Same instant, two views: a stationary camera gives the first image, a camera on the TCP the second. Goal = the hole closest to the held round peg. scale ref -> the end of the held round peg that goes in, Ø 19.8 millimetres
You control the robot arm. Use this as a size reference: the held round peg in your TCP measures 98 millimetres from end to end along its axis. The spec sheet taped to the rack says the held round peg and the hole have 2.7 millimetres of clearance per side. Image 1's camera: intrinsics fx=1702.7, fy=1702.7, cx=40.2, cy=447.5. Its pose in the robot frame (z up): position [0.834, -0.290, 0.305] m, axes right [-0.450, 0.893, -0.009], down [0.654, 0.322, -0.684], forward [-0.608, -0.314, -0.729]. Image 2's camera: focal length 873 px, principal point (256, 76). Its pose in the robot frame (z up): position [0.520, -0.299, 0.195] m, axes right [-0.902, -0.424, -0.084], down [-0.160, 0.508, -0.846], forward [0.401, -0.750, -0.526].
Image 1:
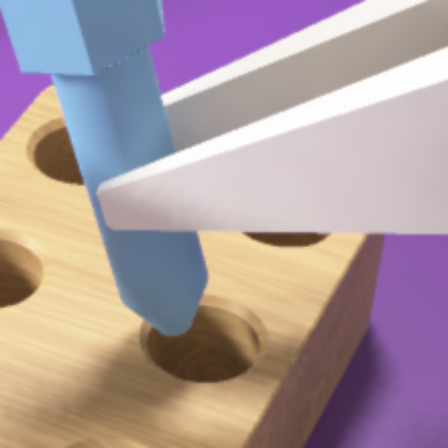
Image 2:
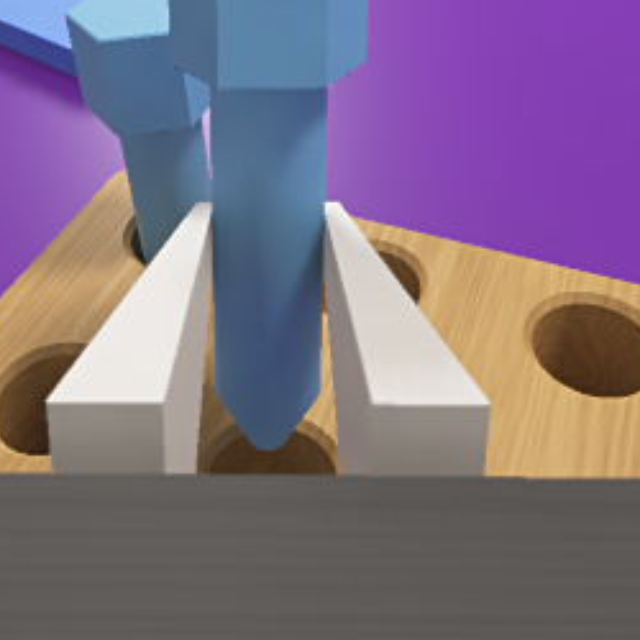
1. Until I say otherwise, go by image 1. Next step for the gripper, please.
Tilt the held round peg's back end 16° to the right and 3° nearer to the camera, pivoting on its tip. Shift the held round peg 6 mm to the right. Then push it straight in.
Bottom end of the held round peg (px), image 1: (175, 326)
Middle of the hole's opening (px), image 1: (203, 337)
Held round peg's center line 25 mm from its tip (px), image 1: (149, 236)
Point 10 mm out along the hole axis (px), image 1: (206, 304)
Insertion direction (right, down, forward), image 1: [0.01, 0.68, 0.73]
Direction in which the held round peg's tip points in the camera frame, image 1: [0.27, 0.72, 0.64]
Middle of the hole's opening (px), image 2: (270, 479)
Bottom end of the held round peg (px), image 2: (267, 437)
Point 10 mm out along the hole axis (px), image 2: (266, 446)
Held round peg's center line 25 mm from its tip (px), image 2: (267, 322)
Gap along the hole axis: 3 mm
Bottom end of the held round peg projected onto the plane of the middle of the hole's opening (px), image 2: (269, 449)
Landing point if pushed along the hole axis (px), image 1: (175, 337)
